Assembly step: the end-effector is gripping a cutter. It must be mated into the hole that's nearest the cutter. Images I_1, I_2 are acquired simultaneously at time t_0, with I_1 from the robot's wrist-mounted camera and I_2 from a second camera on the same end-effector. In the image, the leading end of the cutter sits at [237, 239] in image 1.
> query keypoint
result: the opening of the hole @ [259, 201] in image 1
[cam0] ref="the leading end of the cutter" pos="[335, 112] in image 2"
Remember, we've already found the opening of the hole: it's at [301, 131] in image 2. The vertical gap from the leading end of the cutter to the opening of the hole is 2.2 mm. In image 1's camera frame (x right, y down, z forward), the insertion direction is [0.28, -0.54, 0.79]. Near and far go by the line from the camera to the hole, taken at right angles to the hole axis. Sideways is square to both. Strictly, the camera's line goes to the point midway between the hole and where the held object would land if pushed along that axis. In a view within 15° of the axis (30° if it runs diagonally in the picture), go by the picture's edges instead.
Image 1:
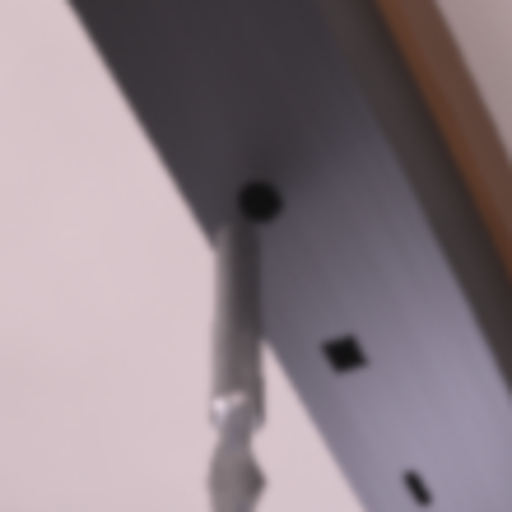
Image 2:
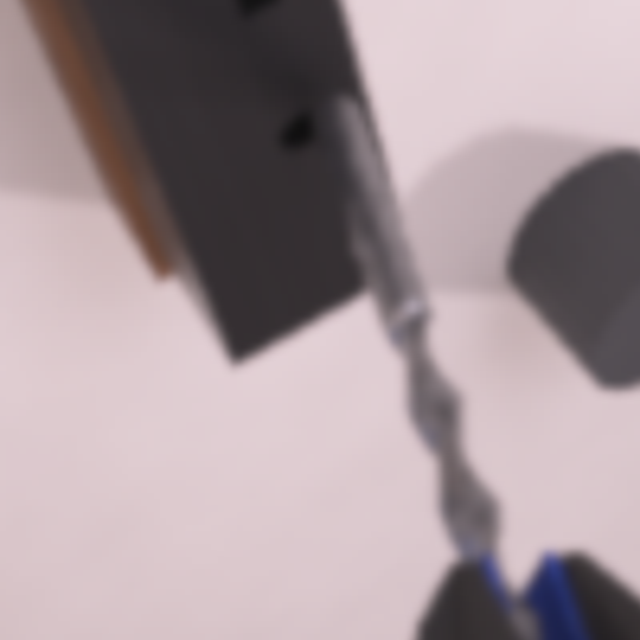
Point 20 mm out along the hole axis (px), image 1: [201, 299]
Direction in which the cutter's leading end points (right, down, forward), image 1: [0.00, -0.55, 0.84]
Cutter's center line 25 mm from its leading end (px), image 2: [392, 276]
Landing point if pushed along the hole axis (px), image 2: [325, 100]
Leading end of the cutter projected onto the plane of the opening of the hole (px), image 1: [243, 229]
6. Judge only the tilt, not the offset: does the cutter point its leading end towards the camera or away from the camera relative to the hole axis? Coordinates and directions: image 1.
Away
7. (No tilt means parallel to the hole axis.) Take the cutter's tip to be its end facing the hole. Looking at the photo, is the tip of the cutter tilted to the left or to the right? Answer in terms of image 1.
To the left.
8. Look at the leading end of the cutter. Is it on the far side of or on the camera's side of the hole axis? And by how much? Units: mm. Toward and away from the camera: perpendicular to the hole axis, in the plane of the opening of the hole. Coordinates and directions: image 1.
4.1 mm to the far side
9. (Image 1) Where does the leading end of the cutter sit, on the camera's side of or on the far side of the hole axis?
Far side
